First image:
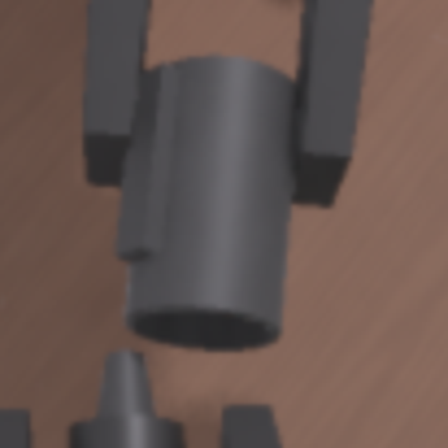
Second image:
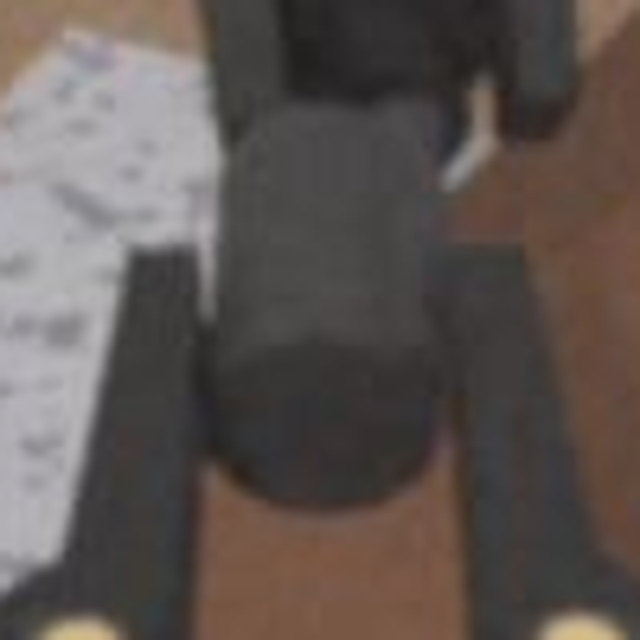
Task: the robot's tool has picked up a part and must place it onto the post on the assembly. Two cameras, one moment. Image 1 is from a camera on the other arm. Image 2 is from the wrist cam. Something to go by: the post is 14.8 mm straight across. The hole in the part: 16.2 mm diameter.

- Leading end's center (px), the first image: (202, 331)
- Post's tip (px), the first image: (125, 355)
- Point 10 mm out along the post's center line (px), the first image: (123, 273)
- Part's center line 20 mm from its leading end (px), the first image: (217, 168)
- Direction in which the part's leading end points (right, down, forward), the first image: [-0.10, 0.97, -0.24]
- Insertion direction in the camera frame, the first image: [0.02, 0.97, -0.25]
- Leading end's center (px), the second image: (321, 188)
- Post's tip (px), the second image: (417, 183)
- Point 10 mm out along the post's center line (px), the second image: (436, 254)
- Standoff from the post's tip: 2 mm
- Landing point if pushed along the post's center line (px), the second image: (318, 173)
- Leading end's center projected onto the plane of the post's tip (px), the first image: (202, 349)
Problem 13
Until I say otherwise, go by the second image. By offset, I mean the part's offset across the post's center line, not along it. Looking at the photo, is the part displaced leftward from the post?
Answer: Yes
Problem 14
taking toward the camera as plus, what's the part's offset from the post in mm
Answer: +4 mm
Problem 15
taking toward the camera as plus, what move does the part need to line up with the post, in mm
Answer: -4 mm
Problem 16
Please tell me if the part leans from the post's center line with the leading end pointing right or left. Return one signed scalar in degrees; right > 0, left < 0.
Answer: 7
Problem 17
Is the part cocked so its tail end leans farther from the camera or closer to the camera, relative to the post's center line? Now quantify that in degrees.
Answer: 2° closer
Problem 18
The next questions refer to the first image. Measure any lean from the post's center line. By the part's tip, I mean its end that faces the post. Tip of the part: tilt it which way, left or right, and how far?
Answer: 7° to the right
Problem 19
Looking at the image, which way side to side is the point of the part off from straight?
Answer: Left
